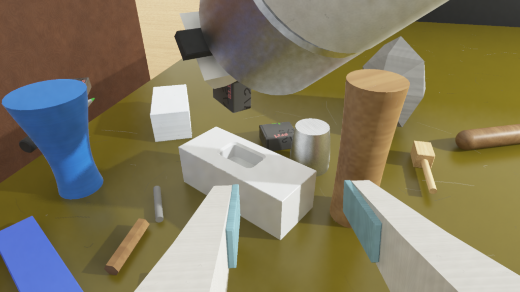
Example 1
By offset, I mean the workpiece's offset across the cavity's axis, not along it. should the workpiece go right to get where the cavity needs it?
yes
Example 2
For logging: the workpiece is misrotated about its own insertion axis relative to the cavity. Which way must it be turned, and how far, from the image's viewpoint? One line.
counterclockwise 16 degrees
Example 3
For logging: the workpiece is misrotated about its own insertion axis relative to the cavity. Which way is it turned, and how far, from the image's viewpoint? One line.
clockwise 16 degrees
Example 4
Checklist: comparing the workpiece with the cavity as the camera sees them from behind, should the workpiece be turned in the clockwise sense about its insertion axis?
No
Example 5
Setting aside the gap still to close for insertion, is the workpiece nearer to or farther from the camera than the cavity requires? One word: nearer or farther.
farther
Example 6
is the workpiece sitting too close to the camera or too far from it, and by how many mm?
too far from the camera, 4.1 mm
